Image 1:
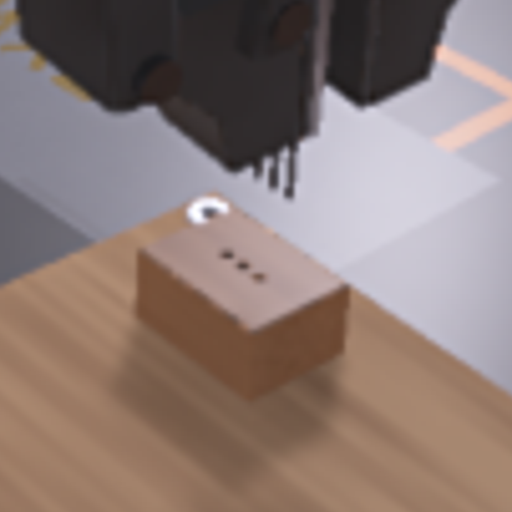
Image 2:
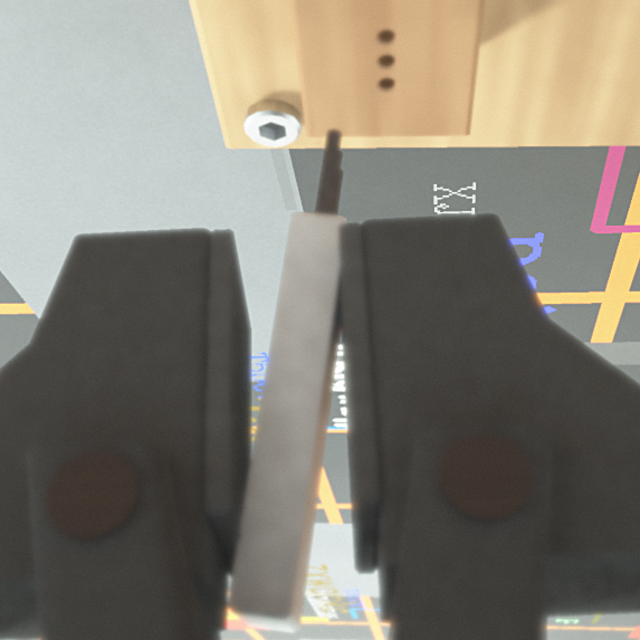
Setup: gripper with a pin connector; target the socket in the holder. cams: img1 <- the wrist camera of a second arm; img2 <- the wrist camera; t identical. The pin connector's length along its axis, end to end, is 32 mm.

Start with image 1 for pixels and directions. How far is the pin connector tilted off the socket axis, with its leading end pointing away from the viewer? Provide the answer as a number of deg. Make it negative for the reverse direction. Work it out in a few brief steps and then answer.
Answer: Leading end at (273, 188)
10 mm back along its center line: (280, 99)
If it were straight, that would be at (278, 105)
The difference has a component of 6.7 px away from the viewer
At about 5.17 px/mm, that's 6.7 / 5.17 = 1.3 mm
Its rear end leans asin(1.3 / 10) = 7° that way, so its leading end points toward the viewer
Final answer: -7

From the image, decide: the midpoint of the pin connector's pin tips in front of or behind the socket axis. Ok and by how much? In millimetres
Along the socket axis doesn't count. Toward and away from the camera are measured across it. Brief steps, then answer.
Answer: Image 1: leading end at (273, 188), socket at (242, 265)
Image 2: leading end at (335, 153), socket at (386, 61)
Let g be the gap along the axis, d the offset away from image 1's camera, and s the offset to the right in image 1
s ≈ 2.6 mm
In image 1 it looks 8.1 mm out along the axis: 0.81 g + 0.59 d = 8.1
In image 2 it looks -3.5 mm across the axis (right is positive): -0.68 d - 0.73 s = -3.5
Solving: g = 8.3 mm, d = 2.4 mm
Final answer: 2.4 mm behind

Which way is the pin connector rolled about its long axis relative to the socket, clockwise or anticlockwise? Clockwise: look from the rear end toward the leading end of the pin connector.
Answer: Clockwise

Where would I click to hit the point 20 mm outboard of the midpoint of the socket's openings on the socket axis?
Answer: (252, 102)

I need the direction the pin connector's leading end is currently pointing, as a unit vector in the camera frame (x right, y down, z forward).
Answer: [-0.09, 0.89, 0.45]

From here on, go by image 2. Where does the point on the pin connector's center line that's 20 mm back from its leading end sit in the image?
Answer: (295, 423)

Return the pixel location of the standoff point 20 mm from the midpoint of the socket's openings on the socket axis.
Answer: (383, 298)

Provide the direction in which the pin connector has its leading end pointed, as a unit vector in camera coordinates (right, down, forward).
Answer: [0.13, -0.93, 0.35]

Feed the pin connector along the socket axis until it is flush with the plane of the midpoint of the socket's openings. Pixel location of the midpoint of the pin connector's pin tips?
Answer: (339, 62)

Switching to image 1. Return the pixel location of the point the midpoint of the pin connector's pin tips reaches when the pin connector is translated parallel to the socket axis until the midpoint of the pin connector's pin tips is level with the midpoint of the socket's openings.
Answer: (268, 253)
